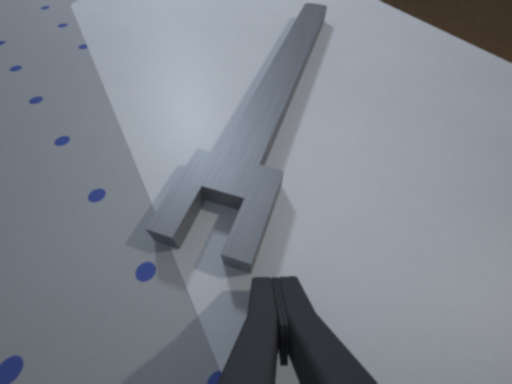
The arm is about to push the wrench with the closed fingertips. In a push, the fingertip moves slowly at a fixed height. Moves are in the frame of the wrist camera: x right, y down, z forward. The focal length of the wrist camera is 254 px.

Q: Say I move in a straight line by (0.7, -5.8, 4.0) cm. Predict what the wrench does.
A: It slides along with almost no turn.
